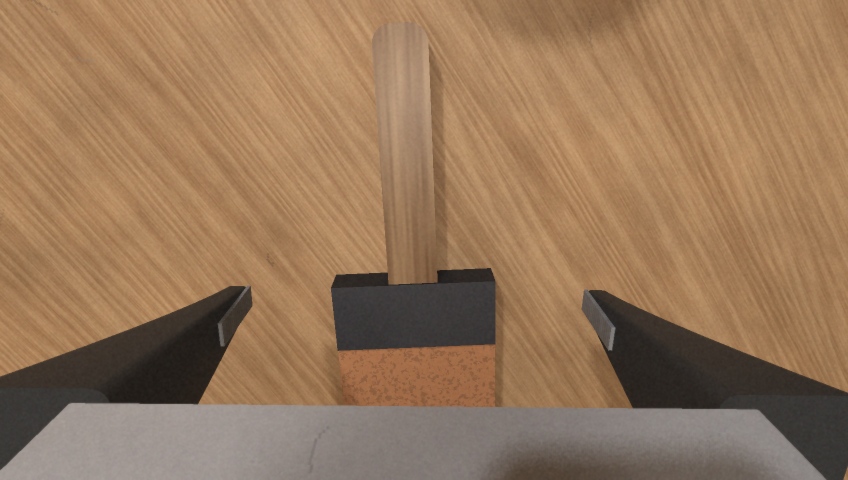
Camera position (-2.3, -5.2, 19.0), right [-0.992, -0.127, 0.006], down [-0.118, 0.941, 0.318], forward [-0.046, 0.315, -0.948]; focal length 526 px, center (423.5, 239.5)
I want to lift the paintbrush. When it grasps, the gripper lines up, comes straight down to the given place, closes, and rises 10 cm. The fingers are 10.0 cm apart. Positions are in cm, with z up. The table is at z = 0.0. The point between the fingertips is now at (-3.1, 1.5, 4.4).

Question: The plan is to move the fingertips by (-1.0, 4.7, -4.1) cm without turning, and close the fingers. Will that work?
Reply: Yes

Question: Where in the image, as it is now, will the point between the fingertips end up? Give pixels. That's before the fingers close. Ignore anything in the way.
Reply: (429, 362)

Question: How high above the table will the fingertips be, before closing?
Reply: 0.3 cm
